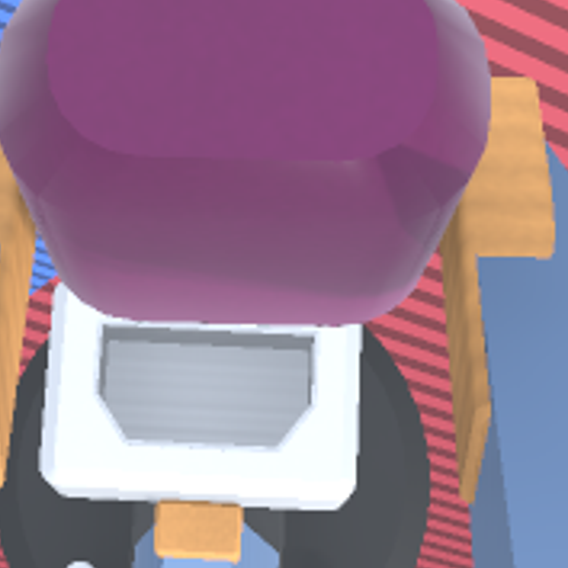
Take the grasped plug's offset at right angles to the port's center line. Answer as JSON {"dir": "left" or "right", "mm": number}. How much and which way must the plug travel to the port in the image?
{"dir": "left", "mm": 3}

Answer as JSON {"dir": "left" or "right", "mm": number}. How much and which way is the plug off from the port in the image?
{"dir": "right", "mm": 3}

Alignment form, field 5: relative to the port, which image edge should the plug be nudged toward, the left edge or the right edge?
Left edge

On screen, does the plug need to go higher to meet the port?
No
